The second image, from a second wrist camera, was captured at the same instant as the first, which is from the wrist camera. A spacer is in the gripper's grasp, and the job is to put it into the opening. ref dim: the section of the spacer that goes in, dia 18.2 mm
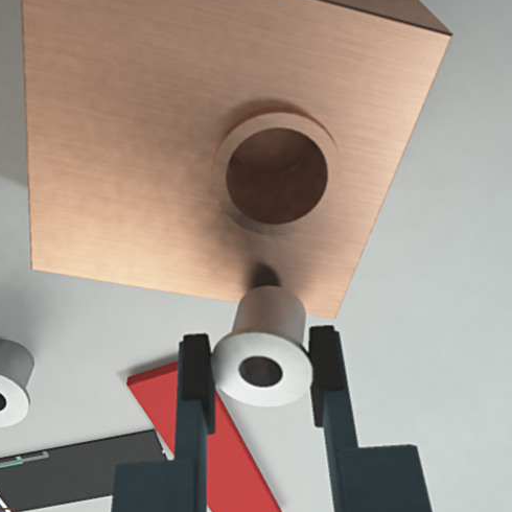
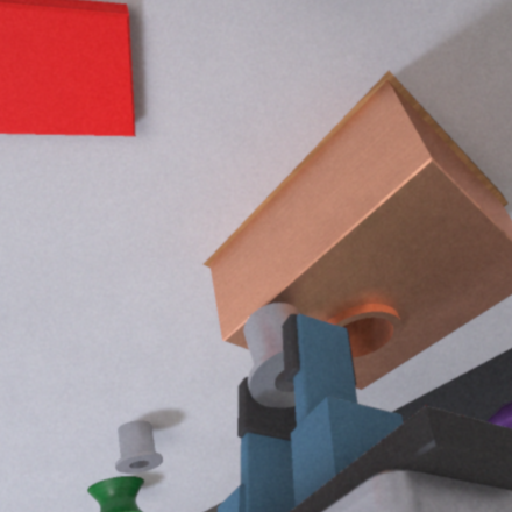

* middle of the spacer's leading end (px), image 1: (271, 313)
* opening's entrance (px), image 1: (277, 179)
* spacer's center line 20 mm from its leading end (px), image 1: (261, 367)
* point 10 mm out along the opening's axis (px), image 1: (279, 200)
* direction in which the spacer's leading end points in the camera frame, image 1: [0.13, -0.70, 0.71]
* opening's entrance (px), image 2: (361, 338)
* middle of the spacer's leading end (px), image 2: (273, 326)
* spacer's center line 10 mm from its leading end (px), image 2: (282, 349)
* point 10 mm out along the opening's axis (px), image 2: (369, 362)
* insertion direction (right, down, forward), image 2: [-0.20, -0.83, 0.52]
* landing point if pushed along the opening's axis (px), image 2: (271, 318)
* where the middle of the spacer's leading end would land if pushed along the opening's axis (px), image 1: (271, 306)

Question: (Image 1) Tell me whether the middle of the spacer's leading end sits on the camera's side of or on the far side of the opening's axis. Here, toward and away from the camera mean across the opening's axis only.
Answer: far side

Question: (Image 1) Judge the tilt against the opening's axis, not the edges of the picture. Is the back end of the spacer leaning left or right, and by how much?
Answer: Left, 10.0°

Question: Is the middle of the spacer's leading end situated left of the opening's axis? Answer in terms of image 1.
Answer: yes

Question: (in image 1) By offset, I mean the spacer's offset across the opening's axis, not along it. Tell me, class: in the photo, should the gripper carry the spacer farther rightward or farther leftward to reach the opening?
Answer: It should carry it farther rightward.

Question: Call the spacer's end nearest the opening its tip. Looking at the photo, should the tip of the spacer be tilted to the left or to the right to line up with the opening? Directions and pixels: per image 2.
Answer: To the right.

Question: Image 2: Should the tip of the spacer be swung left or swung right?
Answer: It should be swung right.
